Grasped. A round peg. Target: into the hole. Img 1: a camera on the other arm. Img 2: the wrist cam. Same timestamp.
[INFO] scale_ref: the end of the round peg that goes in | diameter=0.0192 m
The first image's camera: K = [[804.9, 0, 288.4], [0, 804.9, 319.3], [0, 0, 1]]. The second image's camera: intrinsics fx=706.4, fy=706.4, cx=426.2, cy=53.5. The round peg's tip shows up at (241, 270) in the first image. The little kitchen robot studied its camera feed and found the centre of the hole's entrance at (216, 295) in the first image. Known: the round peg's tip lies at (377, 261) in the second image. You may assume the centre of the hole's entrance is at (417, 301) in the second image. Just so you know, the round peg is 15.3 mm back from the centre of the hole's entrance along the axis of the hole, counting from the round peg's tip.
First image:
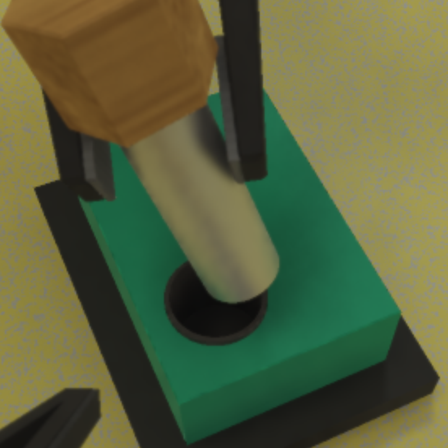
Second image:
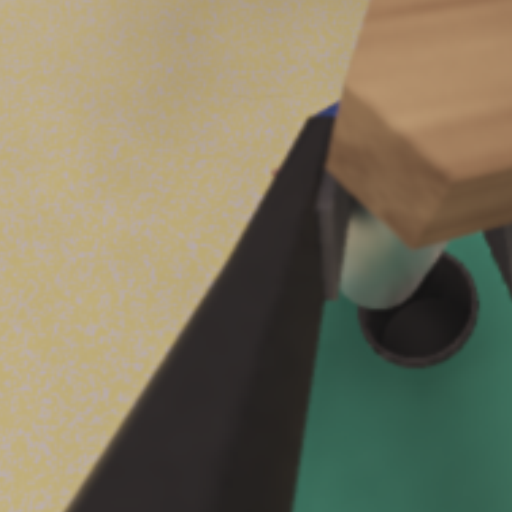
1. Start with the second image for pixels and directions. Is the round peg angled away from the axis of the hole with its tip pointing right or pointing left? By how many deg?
Left, 14 degrees
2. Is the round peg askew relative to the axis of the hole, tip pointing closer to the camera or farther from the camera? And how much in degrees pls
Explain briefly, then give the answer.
Tip at (377, 261)
50 mm back along its center line: (425, 161)
If it were straight, that would be at (327, 114)
The difference has a component of 63.6 px closer to the camera
At about 5.24 px/mm, that's 63.6 / 5.24 = 12.1 mm
Its tail end leans asin(12.1 / 50) = 14° that way, so its tip points farther from the camera
Answer: Farther, 14 degrees
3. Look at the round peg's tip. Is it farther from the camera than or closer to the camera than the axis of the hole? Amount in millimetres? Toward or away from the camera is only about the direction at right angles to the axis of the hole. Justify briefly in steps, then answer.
The second image: tip at (377, 261), hole at (417, 301)
The first image: tip at (241, 270), hole at (216, 295)
Let g be the gap along the axis, d the offset away from the second image's camera, and s the offset to the right in the second image
s ≈ -5.5 mm
In the second image it looks 9.9 mm out along the axis: 0.41 g + 0.91 d + 0.04 s = 9.9
In the first image it looks 5.7 mm out along the axis: 0.5 g - 0.82 d - 0.27 s = 5.7
Solving: g = 15.3 mm, d = 4.2 mm
Answer: Farther, 4.2 mm
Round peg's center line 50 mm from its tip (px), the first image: (157, 112)
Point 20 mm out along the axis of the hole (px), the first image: (212, 253)
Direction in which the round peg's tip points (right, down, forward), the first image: [0.28, 0.56, 0.78]
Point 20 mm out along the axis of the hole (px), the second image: (405, 259)
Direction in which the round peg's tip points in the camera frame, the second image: [-0.20, 0.54, 0.82]
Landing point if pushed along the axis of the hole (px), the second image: (388, 292)
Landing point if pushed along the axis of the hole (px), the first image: (241, 301)
